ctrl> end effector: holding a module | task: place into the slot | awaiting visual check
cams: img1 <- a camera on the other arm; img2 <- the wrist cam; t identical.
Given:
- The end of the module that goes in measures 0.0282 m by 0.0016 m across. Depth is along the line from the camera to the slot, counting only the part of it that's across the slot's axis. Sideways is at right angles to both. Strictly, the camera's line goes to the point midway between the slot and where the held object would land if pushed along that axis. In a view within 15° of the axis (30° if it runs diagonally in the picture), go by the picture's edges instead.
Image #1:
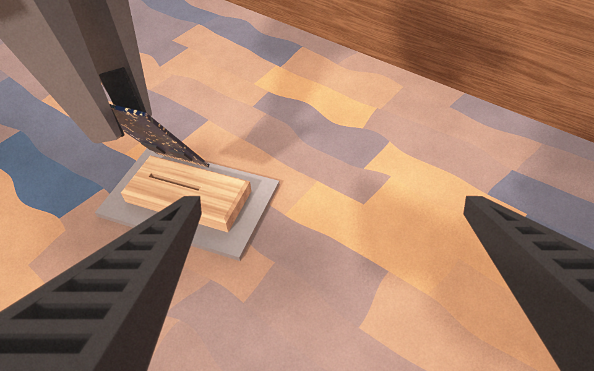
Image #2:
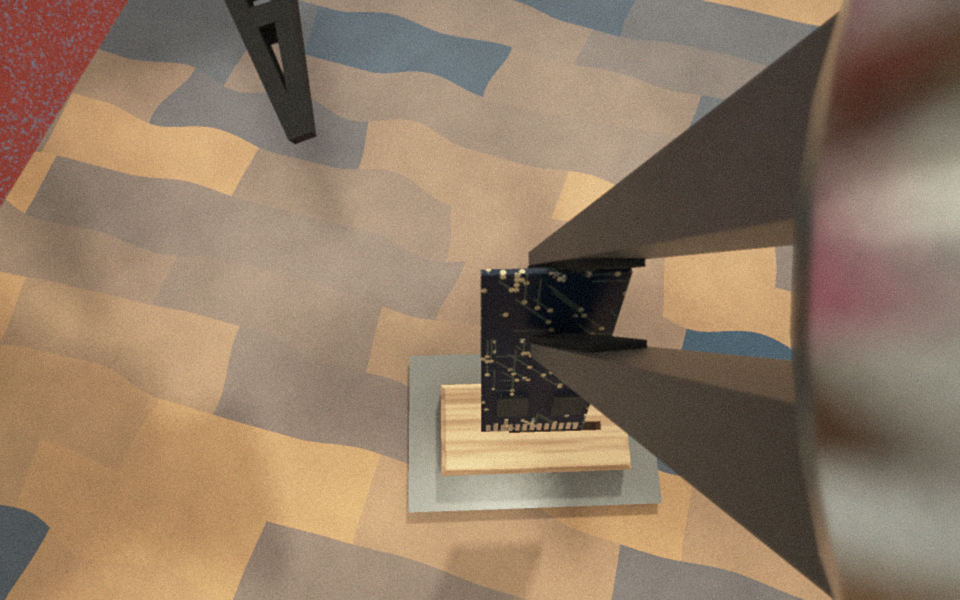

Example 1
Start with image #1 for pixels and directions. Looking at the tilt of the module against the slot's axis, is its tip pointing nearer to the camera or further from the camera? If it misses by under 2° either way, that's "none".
Further
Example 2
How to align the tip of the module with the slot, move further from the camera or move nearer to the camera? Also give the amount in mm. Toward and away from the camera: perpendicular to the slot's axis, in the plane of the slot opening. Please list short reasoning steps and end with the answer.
Tip at [183, 159], slot at [174, 181]
Gap along the axis ≈ 19.3 mm
Pushed straight in, it lands at [191, 185]
Its miss has a component of 9.2 px nearer to the camera
Scale that way ≈ 1.42 px/mm
Offset = 9.2 / 1.42 = 6.5 mm
=> Further, 6.5 mm
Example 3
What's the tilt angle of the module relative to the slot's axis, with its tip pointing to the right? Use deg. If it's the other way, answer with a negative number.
18
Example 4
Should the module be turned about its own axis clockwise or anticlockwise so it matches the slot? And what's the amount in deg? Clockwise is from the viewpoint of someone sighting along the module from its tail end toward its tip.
0°
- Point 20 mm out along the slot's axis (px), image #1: [164, 154]
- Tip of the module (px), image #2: [531, 428]
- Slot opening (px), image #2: [554, 427]
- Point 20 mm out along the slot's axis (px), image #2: [566, 425]
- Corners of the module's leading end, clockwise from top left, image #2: [480, 427], [581, 423], [582, 429], [481, 432]
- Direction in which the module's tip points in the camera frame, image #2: [0.00, 0.68, 0.74]
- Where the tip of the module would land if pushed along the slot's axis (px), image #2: [524, 429]
